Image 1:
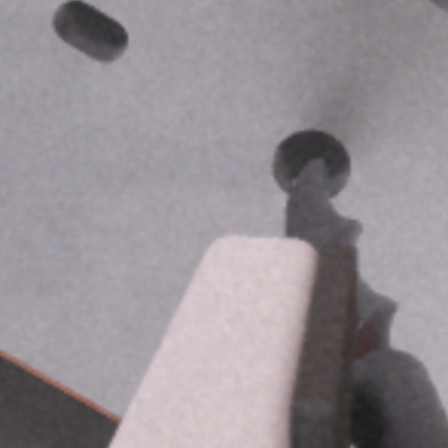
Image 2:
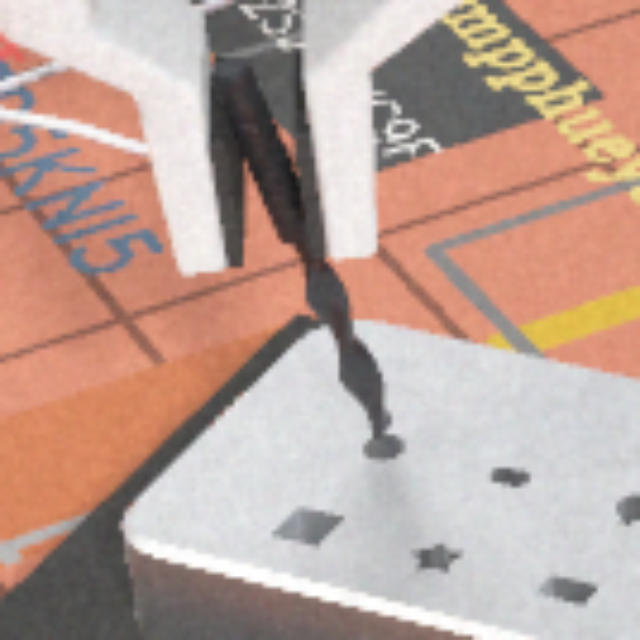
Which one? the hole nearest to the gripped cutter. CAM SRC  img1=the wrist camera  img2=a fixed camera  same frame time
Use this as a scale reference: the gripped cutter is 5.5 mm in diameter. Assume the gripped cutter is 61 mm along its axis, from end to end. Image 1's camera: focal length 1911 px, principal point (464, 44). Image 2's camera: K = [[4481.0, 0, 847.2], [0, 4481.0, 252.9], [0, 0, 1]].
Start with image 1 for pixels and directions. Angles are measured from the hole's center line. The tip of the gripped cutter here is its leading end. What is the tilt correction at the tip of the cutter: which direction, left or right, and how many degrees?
Right, 11°
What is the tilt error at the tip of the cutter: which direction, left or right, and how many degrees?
Left, 11°
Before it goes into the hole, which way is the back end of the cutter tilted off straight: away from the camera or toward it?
The back end is tilted 6° toward the camera.
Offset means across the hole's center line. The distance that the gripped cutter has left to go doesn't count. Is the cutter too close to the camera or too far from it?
Too far
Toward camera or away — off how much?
1 mm away from the camera.
